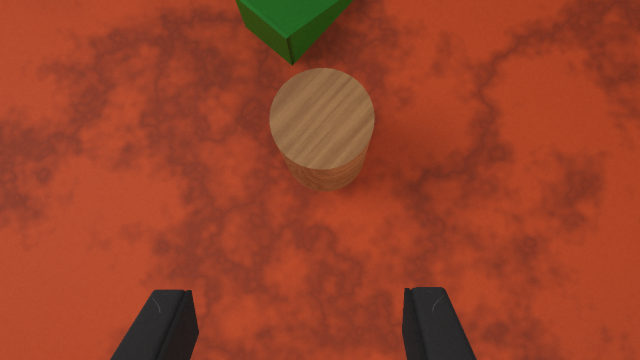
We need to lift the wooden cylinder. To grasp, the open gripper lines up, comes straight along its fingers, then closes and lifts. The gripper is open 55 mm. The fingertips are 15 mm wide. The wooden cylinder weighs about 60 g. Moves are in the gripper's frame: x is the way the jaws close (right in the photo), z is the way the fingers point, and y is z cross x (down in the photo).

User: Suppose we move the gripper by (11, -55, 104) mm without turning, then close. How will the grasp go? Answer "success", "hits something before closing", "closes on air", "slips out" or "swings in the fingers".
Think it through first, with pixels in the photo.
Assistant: Open fingertips: (267, 35) and (400, 32)
Their height above the table: 74 mm
Way in: clear.
Between the pads: nothing. They close 7 mm to the side of it.
Answer: closes on air

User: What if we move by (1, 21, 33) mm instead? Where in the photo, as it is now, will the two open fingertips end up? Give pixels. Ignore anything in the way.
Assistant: (231, 295) and (390, 294)

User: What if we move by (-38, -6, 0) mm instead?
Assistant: (49, 293) and (257, 291)

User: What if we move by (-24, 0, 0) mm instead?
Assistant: (105, 312) and (310, 310)
